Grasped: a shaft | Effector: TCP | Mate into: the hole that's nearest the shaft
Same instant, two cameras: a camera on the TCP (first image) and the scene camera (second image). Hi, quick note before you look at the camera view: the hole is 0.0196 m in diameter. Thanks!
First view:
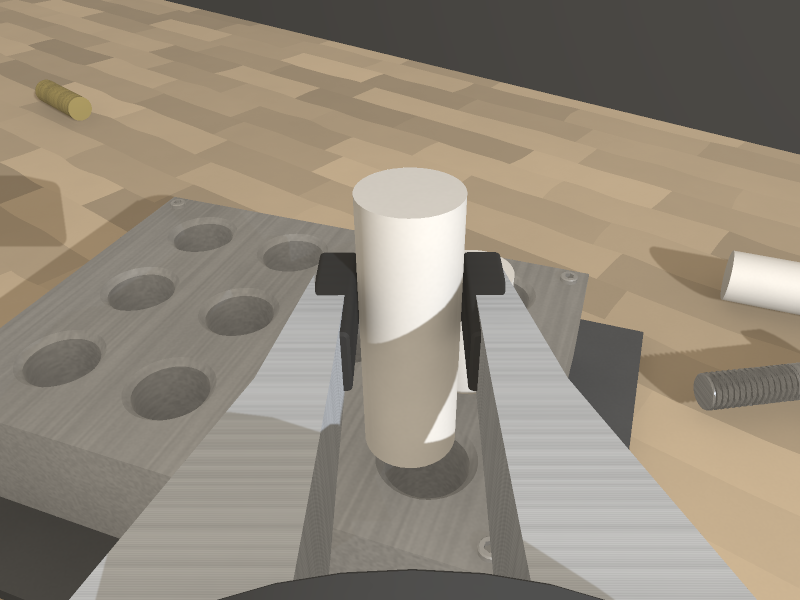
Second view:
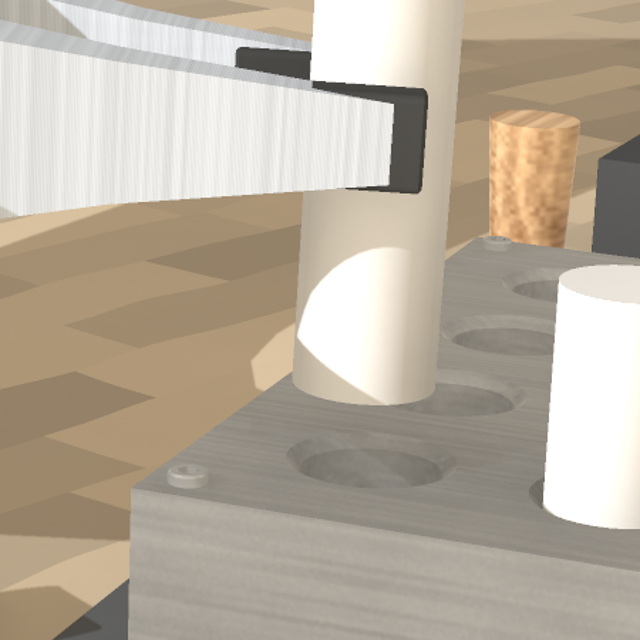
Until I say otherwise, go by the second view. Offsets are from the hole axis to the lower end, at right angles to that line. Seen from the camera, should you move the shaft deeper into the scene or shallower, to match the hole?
Shallower
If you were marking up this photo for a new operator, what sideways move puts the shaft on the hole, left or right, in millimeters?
Right, 2 mm
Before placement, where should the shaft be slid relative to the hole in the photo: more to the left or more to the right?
It should be slid more to the right.
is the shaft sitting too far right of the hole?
no
